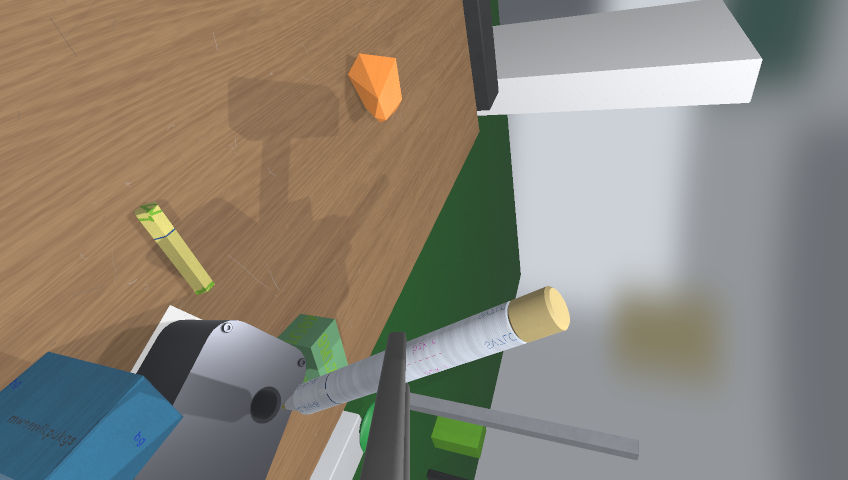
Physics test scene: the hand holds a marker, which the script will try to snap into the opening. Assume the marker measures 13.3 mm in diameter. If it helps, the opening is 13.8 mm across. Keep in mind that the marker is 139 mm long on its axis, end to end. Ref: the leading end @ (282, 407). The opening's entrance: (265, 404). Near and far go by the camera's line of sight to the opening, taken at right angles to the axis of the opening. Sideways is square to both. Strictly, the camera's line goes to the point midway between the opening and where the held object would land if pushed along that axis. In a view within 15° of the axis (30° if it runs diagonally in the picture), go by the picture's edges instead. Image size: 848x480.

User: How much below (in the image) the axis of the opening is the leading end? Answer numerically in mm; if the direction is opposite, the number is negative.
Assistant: -0.6
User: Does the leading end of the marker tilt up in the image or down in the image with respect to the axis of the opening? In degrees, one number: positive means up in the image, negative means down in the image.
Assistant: -16.6
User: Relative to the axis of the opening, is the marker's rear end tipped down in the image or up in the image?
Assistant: Up
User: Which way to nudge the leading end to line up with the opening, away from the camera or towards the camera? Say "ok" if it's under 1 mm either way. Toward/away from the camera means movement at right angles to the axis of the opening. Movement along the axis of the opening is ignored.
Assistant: ok
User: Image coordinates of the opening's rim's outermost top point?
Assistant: (270, 389)
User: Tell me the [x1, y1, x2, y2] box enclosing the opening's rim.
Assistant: [252, 389, 278, 420]
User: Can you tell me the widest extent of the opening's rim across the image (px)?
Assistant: 33 px
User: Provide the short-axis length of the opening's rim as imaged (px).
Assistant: 24 px
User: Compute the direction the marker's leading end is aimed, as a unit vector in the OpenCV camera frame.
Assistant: [-0.75, 0.41, 0.52]
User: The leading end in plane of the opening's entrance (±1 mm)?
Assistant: No
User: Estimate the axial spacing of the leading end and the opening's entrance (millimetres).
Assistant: 12.2 mm
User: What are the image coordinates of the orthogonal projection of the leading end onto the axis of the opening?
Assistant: (281, 408)
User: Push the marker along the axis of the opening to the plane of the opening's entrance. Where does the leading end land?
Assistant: (267, 403)
